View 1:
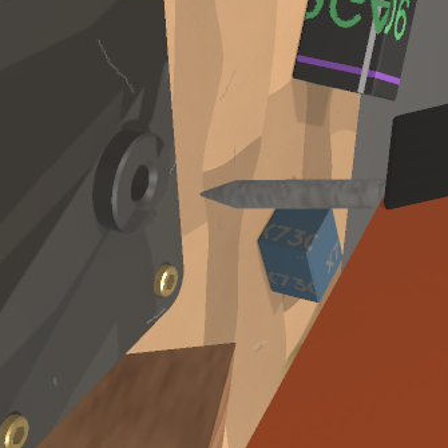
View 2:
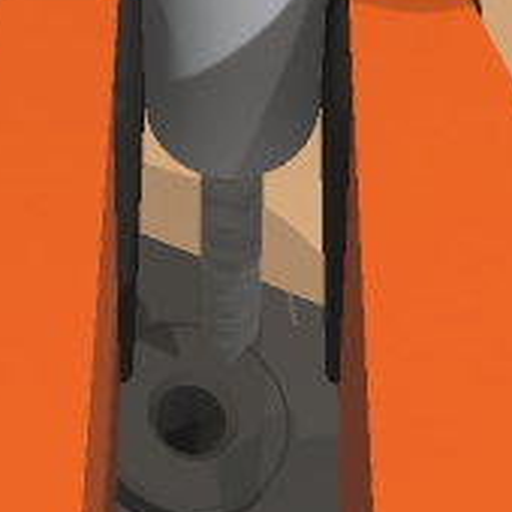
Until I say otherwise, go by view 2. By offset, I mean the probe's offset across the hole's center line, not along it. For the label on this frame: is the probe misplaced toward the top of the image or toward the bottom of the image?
Top

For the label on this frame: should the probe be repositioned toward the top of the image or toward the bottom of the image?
Bottom

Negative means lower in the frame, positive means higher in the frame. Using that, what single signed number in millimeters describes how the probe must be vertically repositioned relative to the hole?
-1 mm

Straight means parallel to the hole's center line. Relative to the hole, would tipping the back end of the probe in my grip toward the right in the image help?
Yes

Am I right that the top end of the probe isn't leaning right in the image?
Yes

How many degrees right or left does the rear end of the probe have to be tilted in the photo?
16° right.
